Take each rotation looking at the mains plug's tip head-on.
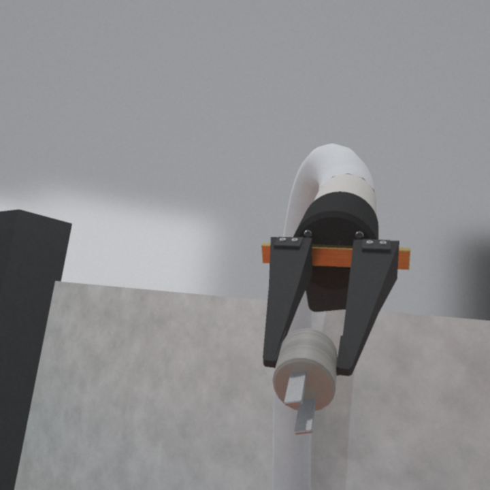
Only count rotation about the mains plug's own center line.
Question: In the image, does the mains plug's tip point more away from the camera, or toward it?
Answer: toward
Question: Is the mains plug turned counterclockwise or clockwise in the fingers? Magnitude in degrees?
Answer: 15° counterclockwise
